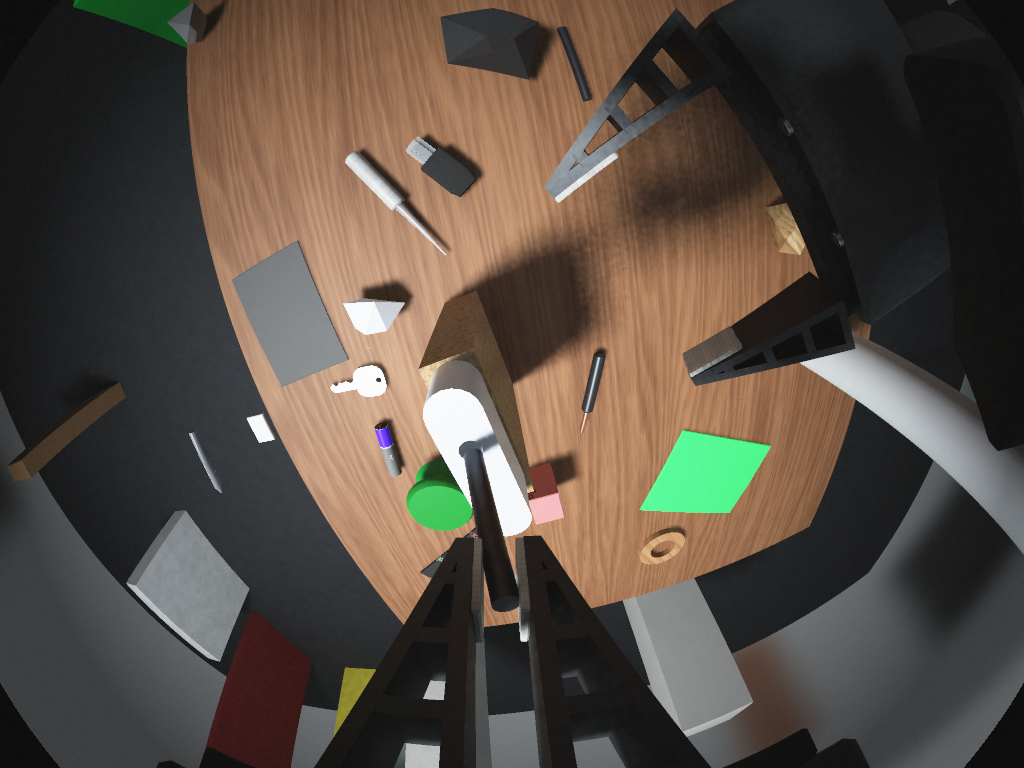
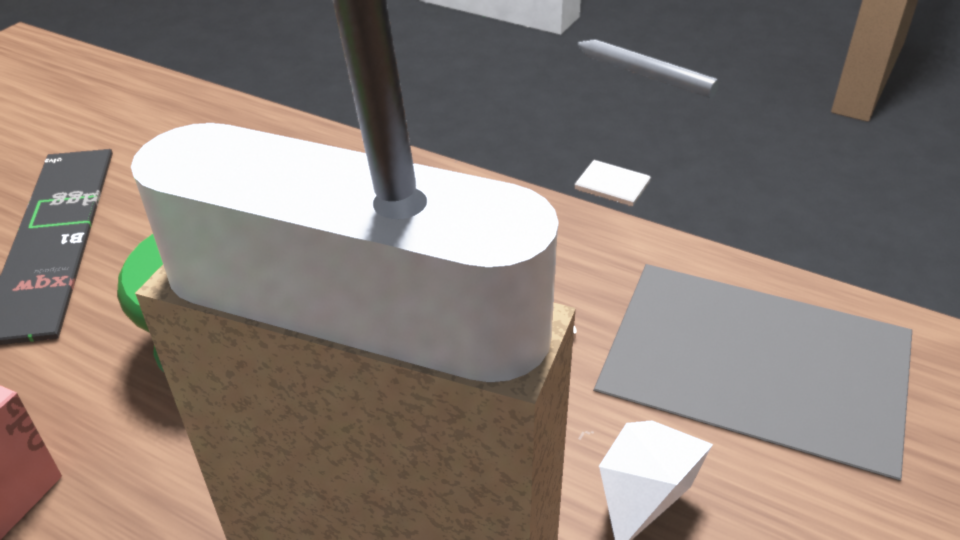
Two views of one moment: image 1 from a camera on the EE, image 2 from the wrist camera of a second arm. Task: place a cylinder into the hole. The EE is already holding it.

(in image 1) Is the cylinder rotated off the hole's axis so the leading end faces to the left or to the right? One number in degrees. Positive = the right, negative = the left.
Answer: -7

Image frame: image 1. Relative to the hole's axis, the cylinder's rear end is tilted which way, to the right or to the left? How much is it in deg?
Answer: right, 7 degrees

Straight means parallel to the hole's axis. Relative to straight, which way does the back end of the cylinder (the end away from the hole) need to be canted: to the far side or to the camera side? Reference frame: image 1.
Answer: Far side

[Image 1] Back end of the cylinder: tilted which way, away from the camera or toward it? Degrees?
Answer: Toward the camera, 2°

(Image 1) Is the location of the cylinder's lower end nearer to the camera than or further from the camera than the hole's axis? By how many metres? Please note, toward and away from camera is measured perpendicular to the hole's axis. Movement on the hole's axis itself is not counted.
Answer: 0.000 m
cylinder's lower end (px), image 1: [473, 456]
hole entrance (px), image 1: [470, 450]
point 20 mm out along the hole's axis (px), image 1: [470, 491]
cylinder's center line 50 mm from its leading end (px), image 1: [501, 584]
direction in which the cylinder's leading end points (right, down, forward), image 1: [-0.20, -0.39, 0.90]
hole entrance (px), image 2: [400, 202]
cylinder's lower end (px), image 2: [395, 186]
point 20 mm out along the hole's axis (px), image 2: [388, 79]
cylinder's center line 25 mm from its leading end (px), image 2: [366, 34]
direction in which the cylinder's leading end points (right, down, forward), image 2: [0.07, 0.67, 0.74]
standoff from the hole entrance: 0.003 m
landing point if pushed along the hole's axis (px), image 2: [396, 205]
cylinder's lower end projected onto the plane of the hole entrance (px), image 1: [473, 450]
